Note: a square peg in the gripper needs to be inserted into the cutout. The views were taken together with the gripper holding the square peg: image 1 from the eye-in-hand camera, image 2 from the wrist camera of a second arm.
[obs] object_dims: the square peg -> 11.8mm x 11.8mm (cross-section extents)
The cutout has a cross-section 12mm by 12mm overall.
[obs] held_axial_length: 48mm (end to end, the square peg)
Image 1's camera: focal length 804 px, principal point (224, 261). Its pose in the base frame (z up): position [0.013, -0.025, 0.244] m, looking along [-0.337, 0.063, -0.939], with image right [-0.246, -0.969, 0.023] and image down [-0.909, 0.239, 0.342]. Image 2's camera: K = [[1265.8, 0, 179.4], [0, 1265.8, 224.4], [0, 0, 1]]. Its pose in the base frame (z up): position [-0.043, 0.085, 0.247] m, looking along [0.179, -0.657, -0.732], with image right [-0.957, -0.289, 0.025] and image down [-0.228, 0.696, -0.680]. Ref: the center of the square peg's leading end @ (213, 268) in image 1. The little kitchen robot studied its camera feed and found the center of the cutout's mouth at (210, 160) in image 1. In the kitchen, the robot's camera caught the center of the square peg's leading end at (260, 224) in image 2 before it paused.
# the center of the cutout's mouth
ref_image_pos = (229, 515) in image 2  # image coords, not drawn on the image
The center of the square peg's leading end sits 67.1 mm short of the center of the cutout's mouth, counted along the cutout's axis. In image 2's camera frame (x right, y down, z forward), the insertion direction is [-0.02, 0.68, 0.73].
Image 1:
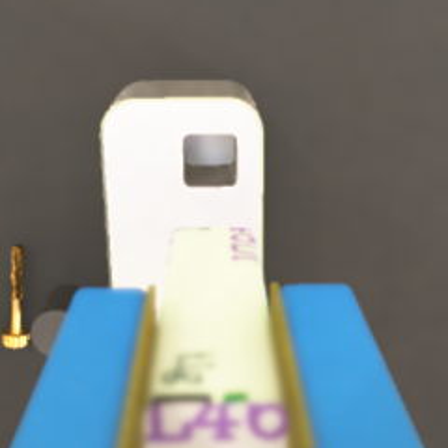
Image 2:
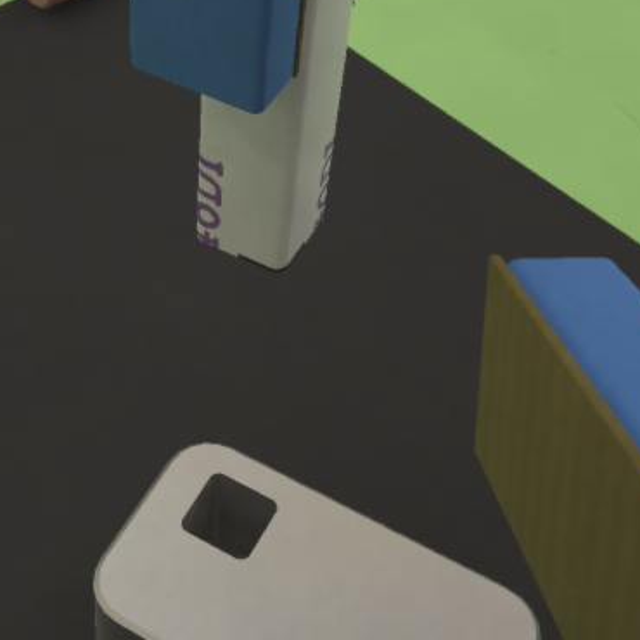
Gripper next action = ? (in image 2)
It's lined up and straight, so push it straight in.

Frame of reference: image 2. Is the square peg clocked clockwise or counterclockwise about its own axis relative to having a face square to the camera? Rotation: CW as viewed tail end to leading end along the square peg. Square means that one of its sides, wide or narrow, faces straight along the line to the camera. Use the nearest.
clockwise
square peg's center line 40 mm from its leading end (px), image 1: (215, 414)
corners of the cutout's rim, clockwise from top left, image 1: (181, 133), (237, 132), (237, 186), (183, 187)
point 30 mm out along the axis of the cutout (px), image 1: (211, 197)
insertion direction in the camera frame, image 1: [-0.02, -0.34, 0.94]
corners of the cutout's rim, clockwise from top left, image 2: (215, 469), (281, 504), (245, 563), (177, 526)
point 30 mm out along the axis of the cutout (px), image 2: (241, 404)
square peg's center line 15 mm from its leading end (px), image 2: (268, 130)
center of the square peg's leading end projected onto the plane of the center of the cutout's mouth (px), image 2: (229, 515)
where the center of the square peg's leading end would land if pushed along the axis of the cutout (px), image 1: (209, 160)
